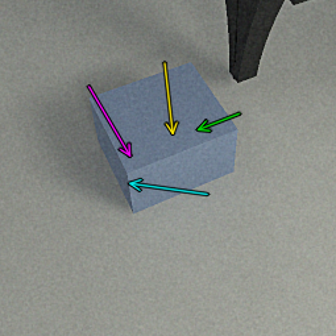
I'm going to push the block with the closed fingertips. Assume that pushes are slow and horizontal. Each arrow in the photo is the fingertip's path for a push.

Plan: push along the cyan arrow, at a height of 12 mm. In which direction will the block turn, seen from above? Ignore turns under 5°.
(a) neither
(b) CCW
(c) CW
c
